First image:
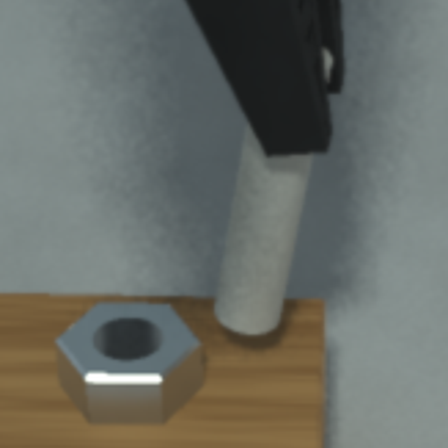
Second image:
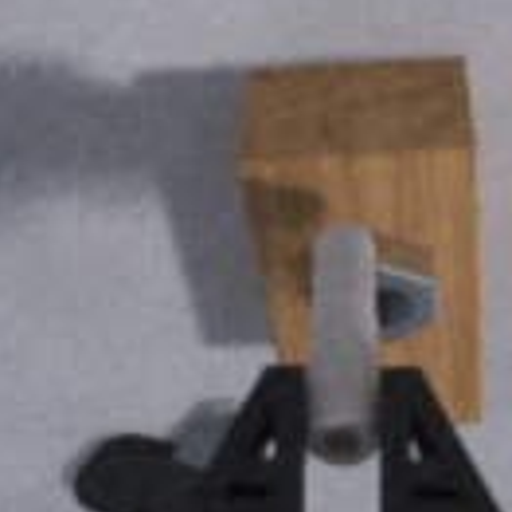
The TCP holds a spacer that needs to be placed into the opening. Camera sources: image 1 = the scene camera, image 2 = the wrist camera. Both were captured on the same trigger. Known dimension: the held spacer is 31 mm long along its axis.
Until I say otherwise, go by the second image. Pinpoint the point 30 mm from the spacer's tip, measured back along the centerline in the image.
(342,434)
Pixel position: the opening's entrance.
(384,308)
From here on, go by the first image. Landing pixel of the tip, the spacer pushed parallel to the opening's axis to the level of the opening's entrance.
(247,318)
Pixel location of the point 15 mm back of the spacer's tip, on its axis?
(269,193)
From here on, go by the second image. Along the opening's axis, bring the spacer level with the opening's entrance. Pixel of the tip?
(344,242)
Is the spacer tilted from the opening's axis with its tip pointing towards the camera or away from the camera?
away
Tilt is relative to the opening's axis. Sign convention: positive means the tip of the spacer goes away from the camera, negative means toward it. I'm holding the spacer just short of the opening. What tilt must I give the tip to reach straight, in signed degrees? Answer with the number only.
-10
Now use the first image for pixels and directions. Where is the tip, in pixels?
(247,313)
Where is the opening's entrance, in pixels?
(128,338)
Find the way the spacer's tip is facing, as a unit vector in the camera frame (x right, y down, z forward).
[-0.24, 0.72, 0.65]
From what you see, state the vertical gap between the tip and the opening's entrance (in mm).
1 mm
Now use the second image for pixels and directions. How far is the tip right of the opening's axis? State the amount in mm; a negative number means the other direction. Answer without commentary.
-5
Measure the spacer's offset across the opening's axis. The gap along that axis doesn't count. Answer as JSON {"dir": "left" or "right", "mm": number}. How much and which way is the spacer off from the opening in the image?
{"dir": "left", "mm": 5}
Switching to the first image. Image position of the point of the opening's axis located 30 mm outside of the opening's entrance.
(110,79)
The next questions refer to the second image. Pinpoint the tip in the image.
(344,246)
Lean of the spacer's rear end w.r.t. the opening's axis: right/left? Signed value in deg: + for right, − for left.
0
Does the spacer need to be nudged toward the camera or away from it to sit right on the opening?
Away from it
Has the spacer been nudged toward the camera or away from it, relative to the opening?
Toward it
